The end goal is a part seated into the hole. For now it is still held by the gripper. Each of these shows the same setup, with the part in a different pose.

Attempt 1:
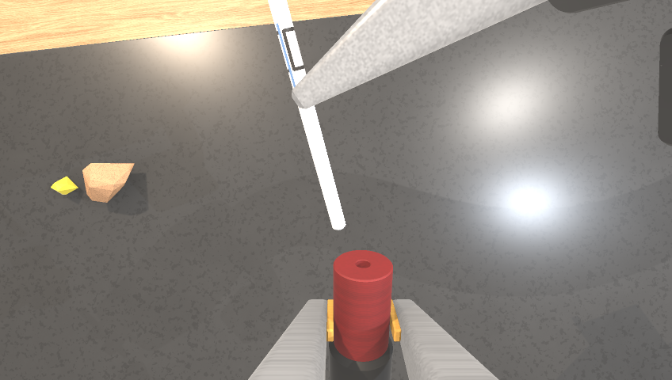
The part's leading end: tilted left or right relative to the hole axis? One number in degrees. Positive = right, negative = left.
13
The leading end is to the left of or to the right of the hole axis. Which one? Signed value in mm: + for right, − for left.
-7.2
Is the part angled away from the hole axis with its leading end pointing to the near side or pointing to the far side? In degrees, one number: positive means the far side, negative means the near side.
7
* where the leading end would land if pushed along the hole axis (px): (339, 252)
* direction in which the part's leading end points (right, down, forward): [0.23, 0.89, 0.40]

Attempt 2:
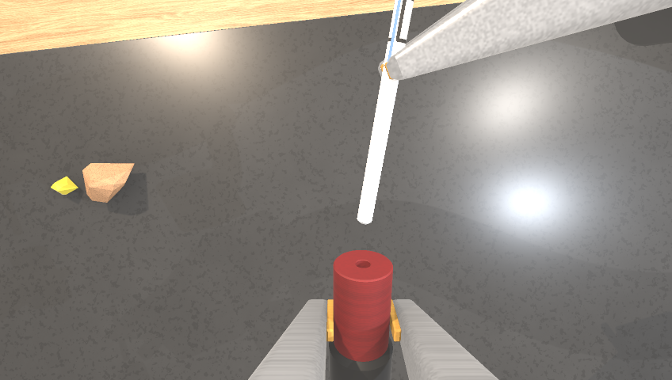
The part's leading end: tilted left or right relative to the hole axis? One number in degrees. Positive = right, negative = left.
-8
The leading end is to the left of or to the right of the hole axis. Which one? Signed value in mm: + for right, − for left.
-0.1
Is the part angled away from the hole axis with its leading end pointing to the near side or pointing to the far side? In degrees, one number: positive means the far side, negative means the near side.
1
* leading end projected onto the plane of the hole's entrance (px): (362, 263)
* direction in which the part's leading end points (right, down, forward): [-0.13, 0.93, 0.33]

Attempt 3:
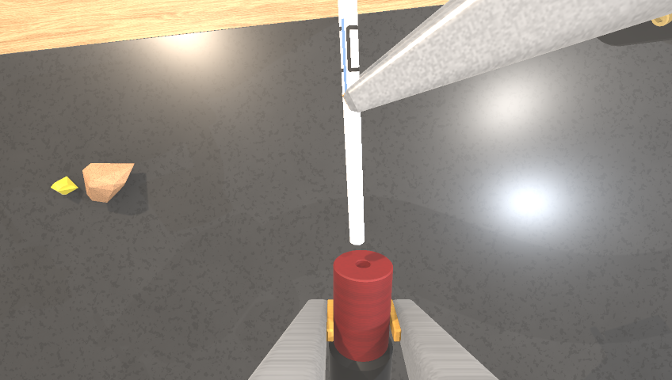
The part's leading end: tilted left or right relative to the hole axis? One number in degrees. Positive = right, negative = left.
3
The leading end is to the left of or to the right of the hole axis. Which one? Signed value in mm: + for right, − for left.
-1.8
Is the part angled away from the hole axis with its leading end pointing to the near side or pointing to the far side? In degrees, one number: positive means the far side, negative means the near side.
5
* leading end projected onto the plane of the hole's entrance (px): (356, 263)
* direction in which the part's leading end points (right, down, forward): [0.06, 0.92, 0.38]

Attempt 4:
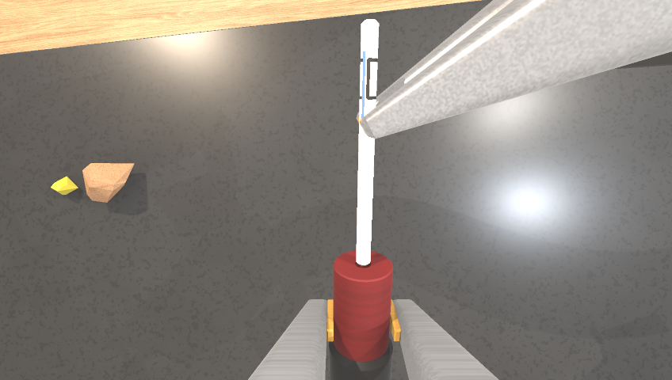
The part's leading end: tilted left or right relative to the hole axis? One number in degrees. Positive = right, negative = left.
0
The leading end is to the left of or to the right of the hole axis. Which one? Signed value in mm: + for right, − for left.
0.0
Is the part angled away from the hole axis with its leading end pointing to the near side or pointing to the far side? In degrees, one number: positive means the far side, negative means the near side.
0
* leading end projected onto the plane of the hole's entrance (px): (363, 263)
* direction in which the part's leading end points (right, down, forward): [0.00, 0.95, 0.30]

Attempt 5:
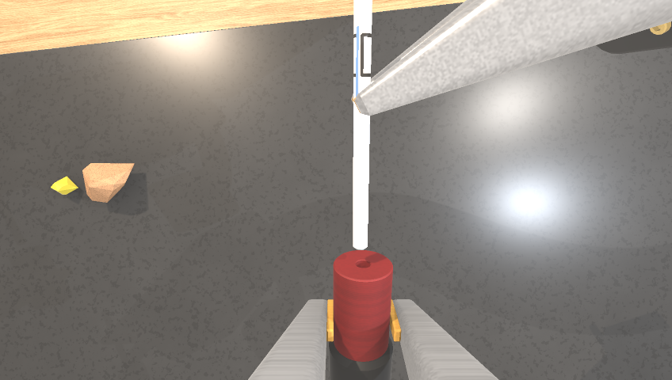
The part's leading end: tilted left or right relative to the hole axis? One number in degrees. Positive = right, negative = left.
1
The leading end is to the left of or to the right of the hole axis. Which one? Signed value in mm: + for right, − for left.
-1.0
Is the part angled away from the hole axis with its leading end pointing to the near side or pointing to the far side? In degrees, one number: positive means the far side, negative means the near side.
1
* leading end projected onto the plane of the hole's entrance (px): (359, 264)
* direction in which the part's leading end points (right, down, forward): [0.01, 0.95, 0.31]
